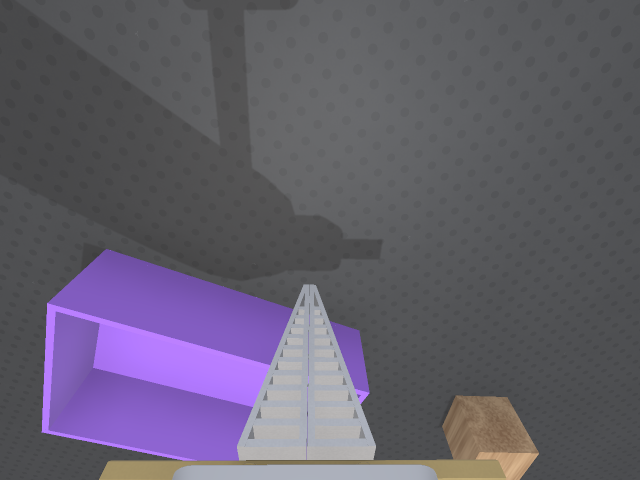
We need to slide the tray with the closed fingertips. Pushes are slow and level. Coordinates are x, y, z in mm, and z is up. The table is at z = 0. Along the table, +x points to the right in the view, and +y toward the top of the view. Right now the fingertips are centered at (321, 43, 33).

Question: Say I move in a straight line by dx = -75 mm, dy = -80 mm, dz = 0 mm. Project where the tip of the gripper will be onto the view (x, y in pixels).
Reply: (203, 385)

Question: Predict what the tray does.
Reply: It slides along with almost no turn.

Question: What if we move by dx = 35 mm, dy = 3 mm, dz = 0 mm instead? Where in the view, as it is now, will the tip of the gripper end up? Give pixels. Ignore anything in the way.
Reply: (369, 289)

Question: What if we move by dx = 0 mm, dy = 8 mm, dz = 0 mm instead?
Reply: (309, 282)

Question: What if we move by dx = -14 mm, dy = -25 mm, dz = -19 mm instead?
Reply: (289, 304)

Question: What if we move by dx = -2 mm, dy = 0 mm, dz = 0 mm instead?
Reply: (305, 293)

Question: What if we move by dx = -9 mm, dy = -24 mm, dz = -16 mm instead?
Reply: (297, 307)

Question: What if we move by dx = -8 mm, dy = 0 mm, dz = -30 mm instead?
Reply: (298, 264)
